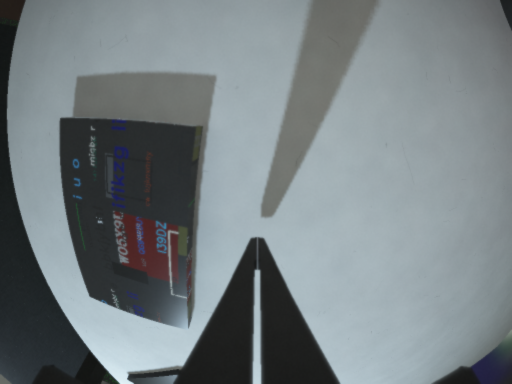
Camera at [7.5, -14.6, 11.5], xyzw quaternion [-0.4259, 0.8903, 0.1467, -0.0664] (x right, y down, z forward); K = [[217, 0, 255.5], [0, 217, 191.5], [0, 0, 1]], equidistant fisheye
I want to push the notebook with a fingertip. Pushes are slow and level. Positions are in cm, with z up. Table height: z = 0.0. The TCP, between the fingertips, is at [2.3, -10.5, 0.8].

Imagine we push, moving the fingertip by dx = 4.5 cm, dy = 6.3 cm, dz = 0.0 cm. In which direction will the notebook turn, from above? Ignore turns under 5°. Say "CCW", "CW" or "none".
none
